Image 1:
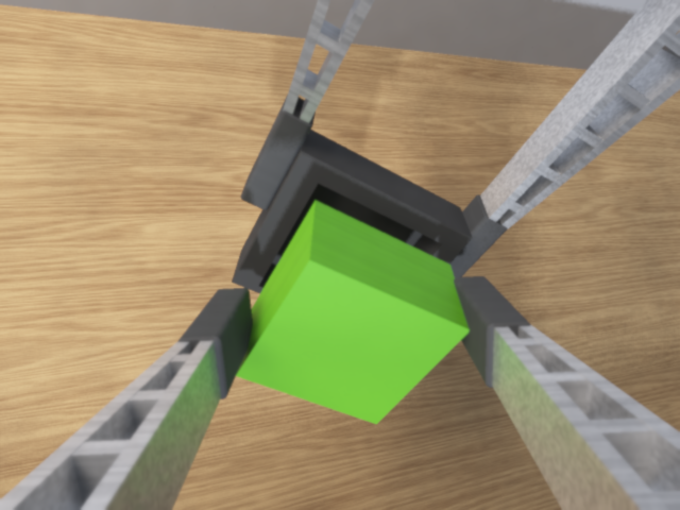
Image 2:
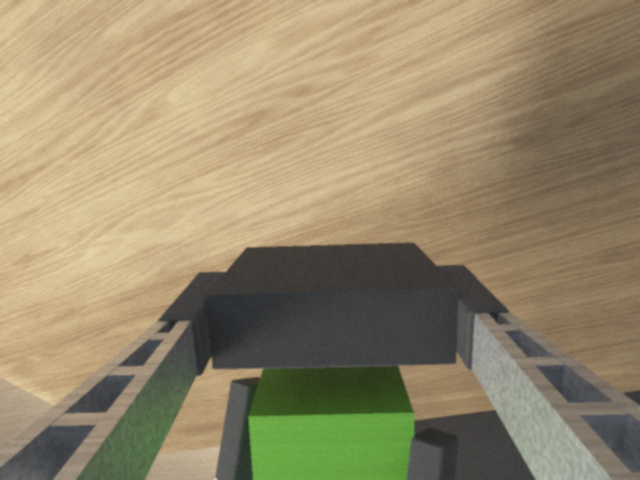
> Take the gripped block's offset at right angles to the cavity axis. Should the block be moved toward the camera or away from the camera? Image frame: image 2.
away from the camera
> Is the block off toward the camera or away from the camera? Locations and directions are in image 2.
toward the camera
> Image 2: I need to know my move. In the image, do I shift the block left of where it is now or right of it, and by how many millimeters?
Right of it, 1.9 mm
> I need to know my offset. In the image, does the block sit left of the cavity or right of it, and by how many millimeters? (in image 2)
Left of it, 1.9 mm
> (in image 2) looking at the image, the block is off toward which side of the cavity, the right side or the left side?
the left side
